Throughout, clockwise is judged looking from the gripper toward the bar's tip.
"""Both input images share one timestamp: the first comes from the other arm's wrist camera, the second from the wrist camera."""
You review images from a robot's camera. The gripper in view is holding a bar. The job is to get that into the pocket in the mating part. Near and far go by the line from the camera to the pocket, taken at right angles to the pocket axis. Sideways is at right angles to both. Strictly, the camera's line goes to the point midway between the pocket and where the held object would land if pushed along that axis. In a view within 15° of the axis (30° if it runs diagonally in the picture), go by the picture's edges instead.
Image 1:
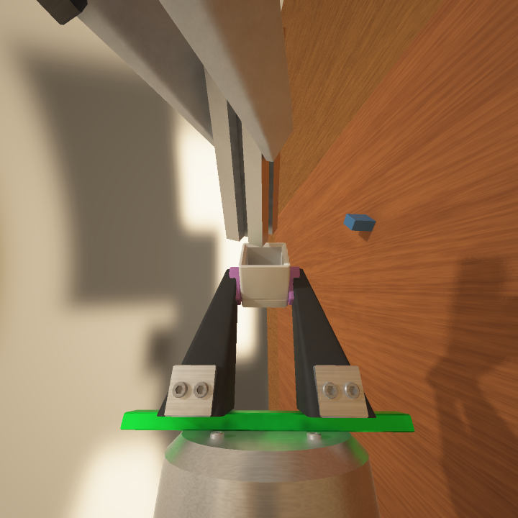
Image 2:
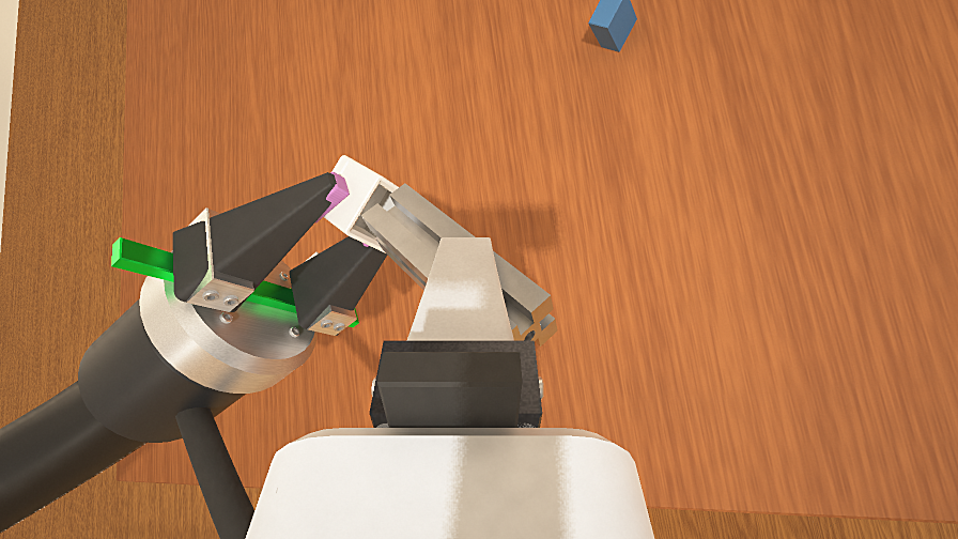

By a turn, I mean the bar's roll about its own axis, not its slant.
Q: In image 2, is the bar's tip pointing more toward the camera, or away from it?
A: away
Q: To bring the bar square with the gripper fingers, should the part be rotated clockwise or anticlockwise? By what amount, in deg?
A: 17° clockwise
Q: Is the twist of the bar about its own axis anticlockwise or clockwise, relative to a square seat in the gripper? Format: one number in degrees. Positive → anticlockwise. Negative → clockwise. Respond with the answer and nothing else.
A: 17
